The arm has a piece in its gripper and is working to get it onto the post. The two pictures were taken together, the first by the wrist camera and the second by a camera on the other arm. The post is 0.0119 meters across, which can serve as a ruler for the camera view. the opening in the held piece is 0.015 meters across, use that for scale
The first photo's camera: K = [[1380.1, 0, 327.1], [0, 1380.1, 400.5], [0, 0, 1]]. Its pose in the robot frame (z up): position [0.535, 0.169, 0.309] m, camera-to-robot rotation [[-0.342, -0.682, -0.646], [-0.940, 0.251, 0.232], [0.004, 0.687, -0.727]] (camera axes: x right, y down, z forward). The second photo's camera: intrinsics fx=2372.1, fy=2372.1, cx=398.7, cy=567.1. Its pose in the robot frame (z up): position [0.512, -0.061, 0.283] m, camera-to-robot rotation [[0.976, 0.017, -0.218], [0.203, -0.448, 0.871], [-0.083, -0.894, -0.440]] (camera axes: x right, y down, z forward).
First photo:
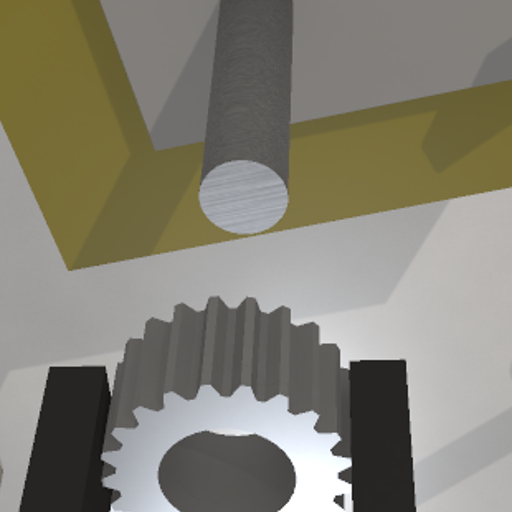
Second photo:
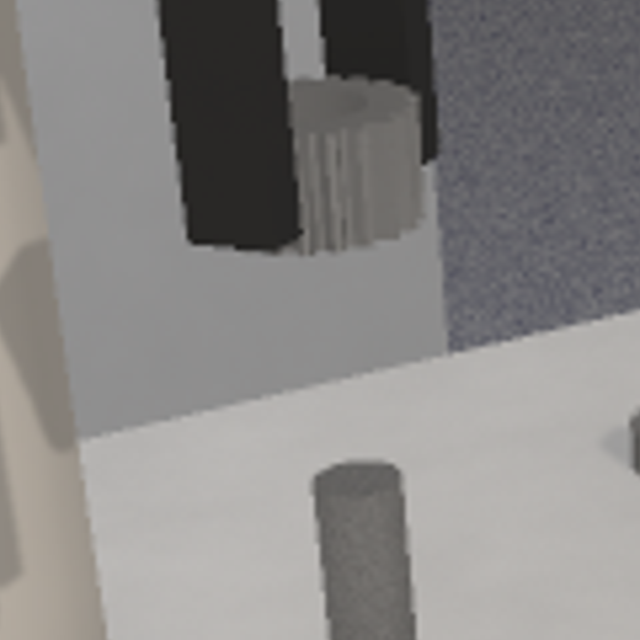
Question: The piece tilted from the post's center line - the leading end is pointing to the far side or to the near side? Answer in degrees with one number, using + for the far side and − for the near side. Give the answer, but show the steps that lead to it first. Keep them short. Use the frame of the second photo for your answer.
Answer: If it were straight, the piece would be seen about 72° from end-on
It's seen about 72° from end-on
Its back end leans 72 - 72 = 0°
Answer: 0
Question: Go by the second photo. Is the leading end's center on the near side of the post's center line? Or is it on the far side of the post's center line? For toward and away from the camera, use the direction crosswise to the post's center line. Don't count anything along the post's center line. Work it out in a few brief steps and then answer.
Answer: The second photo: leading end at (317, 220), post at (357, 478)
The first photo: leading end at (233, 388), post at (243, 197)
Let g be the gap along the axis, d the offset away from the second photo's camera, and s the offset to the right in the second photo
s ≈ -1.8 mm
In the second photo it looks 32.8 mm out along the axis: 0.91 g + 0.4 d = 32.8
In the first photo it looks 0.4 mm across the axis (right is positive): -0.76 d - 0.65 s = 0.4
Solving: g = 35.6 mm, d = 1.0 mm
Answer: far side
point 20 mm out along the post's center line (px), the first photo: (237, 291)
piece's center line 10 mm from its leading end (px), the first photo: (229, 448)
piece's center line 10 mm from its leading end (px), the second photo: (310, 143)
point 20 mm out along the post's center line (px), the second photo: (342, 336)
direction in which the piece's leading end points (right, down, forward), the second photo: [0.06, 0.89, 0.45]
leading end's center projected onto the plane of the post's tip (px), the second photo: (343, 477)
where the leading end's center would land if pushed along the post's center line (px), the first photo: (245, 210)
